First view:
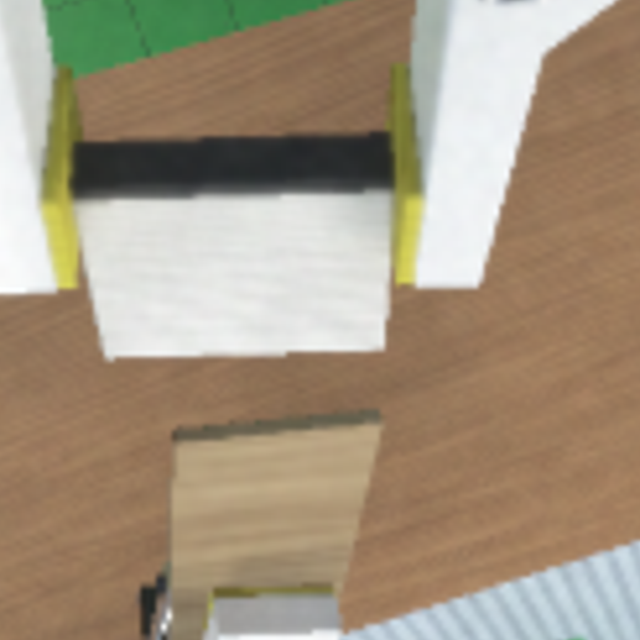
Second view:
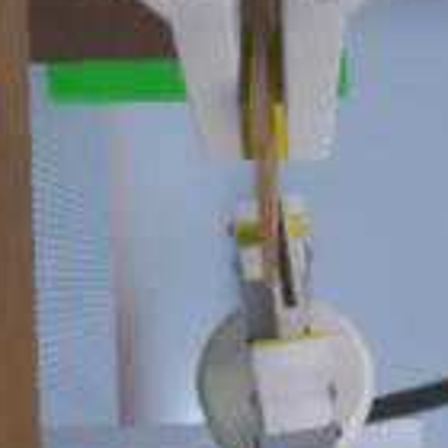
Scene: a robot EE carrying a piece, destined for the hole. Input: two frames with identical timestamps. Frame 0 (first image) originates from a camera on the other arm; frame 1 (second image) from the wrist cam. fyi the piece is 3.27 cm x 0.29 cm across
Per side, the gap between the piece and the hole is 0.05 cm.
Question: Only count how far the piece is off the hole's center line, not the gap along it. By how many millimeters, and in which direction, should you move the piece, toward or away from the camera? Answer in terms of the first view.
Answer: 3 mm toward the camera

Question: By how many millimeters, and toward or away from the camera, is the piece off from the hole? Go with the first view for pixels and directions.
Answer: 3 mm away from the camera.

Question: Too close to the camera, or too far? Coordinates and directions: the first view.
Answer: Too far.

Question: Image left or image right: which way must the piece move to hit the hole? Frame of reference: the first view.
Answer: Image left

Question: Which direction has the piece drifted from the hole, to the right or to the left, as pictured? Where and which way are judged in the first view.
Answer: It has drifted to the right.

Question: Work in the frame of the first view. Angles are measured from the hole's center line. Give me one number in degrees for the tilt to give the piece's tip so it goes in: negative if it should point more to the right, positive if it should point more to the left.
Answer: +6°
